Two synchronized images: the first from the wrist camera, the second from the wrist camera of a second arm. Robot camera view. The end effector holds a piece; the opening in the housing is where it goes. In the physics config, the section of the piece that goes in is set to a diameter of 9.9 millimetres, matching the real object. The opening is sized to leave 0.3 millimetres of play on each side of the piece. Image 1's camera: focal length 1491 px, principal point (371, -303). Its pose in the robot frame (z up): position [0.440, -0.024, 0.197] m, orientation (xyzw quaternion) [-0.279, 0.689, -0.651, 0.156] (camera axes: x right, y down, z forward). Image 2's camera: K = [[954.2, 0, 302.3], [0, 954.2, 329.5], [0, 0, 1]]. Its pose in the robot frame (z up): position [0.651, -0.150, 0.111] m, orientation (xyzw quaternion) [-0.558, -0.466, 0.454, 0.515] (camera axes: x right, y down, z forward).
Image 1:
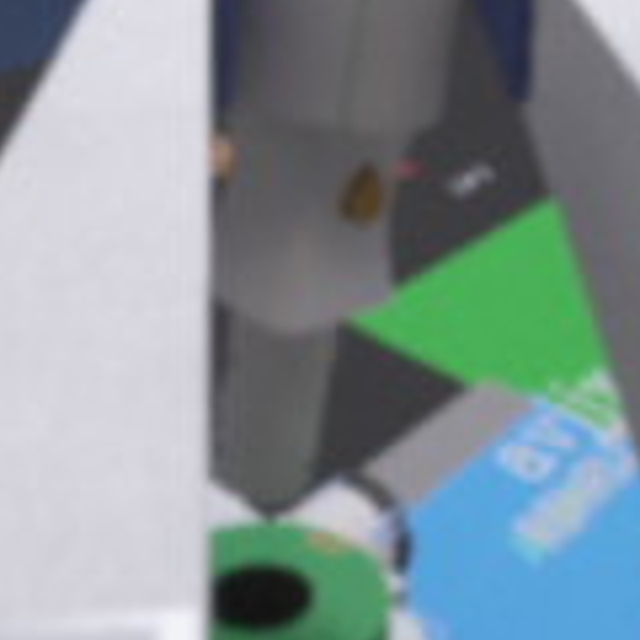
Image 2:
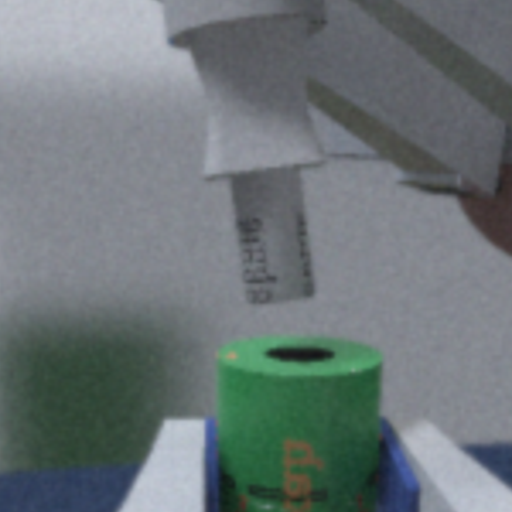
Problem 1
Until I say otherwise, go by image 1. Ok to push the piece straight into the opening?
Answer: No. Tilt the piece's tail end 10 deg to the left, pivoting on its tip. Shift the piece 4.4 mm toward the viewer. Then push it straight in.
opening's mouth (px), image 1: (259, 596)
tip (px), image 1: (258, 476)
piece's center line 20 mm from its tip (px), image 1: (294, 267)
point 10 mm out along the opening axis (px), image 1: (259, 488)
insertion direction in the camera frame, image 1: [0.00, 1.00, 0.02]
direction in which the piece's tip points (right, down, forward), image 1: [-0.17, 0.98, -0.01]
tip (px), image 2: (281, 299)
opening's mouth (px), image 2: (299, 353)
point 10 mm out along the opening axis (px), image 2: (301, 286)
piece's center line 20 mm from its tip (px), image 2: (262, 157)
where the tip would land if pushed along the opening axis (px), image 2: (280, 359)
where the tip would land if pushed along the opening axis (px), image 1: (258, 567)
